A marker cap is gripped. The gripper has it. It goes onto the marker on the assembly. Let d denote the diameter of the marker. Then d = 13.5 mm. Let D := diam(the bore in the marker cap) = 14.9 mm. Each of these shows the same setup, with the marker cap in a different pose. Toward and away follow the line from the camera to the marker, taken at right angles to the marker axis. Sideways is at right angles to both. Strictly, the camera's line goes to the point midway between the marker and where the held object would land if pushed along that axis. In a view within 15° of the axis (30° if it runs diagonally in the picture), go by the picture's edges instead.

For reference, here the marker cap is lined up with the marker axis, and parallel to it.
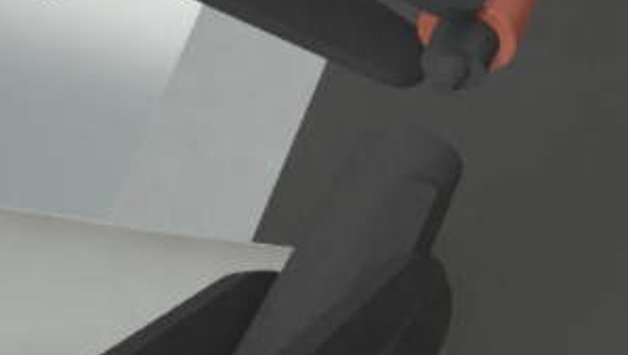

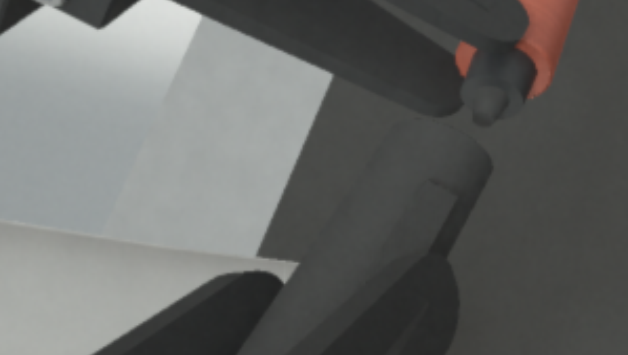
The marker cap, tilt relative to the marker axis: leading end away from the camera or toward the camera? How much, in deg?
toward, 10°
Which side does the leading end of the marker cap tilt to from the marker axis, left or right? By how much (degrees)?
right, 6°
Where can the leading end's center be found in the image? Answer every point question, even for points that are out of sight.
(442, 151)

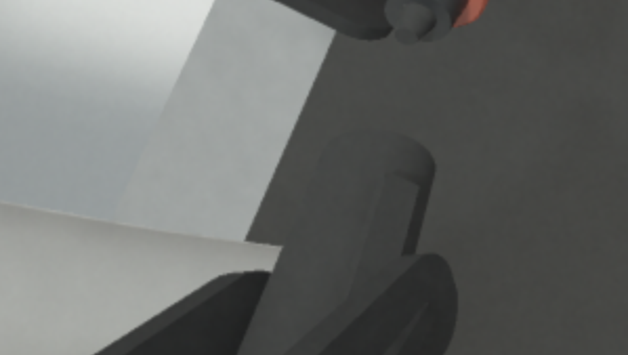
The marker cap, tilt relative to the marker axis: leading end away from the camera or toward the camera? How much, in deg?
away, 6°
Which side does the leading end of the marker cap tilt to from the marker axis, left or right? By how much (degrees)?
left, 7°
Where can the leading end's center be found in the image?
(380, 164)

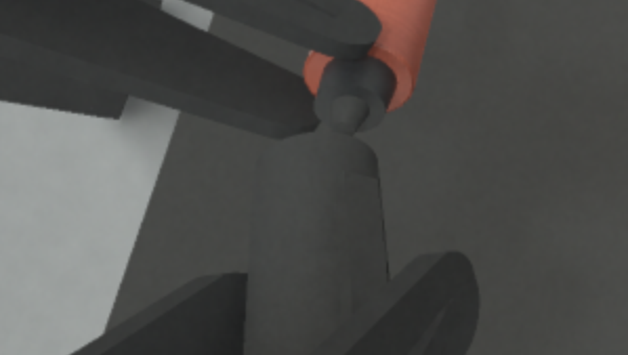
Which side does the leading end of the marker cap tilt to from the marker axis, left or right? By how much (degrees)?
left, 13°
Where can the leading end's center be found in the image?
(318, 168)

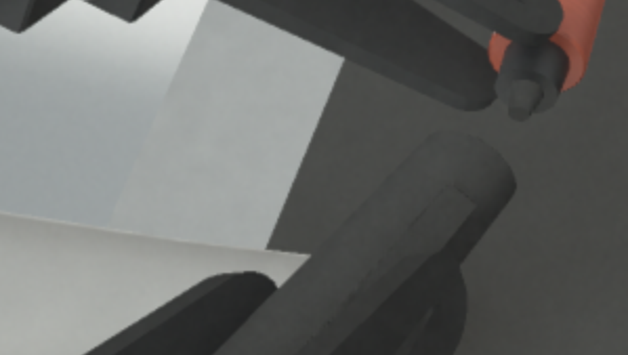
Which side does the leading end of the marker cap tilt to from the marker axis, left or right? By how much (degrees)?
right, 16°
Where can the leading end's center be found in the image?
(470, 167)

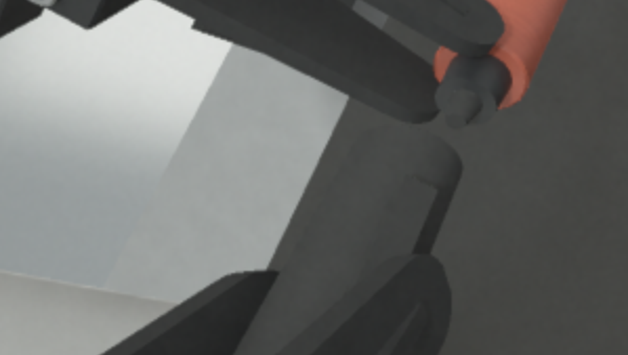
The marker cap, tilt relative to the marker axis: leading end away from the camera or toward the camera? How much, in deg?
toward, 5°
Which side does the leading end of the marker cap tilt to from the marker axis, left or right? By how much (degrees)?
left, 4°
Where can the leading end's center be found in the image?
(409, 159)

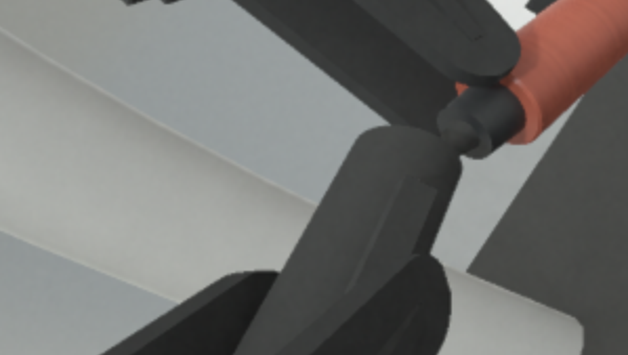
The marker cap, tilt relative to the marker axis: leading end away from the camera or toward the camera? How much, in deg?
away, 11°
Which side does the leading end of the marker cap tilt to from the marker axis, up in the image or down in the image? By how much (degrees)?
up, 21°
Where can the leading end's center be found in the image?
(409, 159)

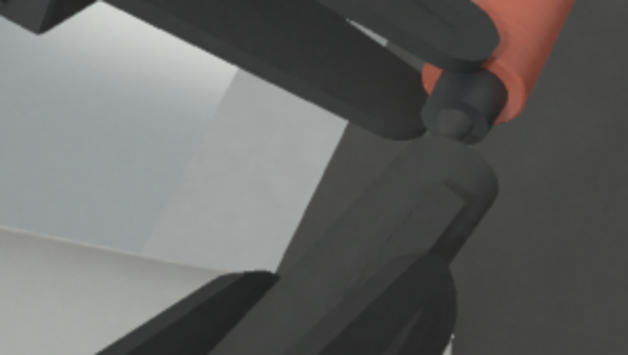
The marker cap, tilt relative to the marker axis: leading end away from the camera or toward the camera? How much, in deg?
away, 2°
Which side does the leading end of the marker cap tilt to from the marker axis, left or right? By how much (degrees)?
right, 9°
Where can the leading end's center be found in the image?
(450, 174)
